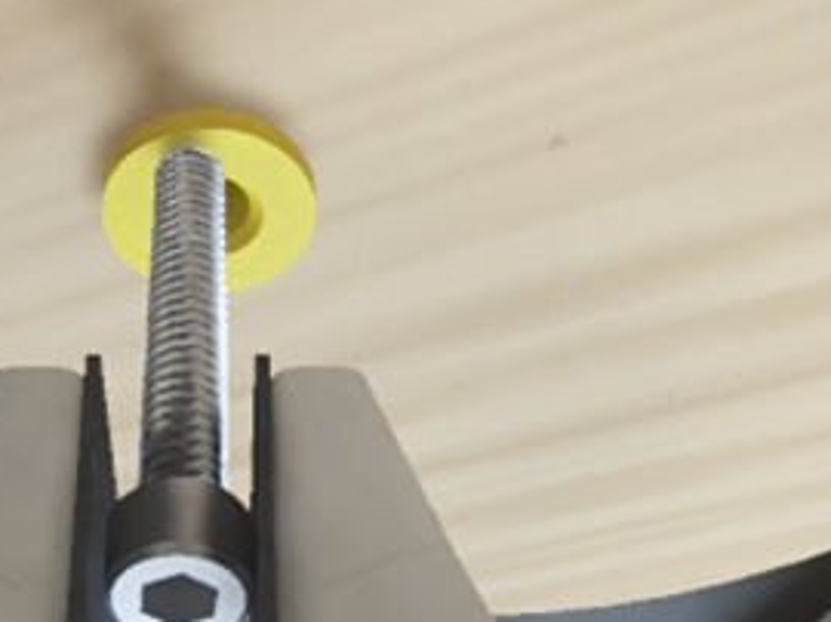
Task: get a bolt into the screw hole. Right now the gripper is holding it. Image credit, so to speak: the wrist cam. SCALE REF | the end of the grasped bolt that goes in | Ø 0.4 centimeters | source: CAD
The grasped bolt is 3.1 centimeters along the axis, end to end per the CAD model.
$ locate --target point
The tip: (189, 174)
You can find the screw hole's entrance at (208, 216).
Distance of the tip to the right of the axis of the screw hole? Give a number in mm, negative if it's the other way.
-1.1
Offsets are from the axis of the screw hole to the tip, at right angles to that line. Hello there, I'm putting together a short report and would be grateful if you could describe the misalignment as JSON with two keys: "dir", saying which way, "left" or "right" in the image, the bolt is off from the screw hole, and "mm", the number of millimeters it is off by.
{"dir": "left", "mm": 1.1}
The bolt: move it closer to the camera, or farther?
Farther
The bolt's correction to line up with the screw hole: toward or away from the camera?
Away
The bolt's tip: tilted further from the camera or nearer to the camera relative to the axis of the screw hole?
further
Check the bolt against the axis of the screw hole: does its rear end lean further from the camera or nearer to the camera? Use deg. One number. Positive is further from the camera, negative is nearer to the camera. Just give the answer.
-10
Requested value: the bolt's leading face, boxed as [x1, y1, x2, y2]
[155, 142, 224, 205]
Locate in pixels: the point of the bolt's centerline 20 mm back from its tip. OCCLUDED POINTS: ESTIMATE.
(183, 419)
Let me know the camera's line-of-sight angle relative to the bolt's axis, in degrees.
32
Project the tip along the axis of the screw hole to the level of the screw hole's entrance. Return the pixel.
(190, 156)
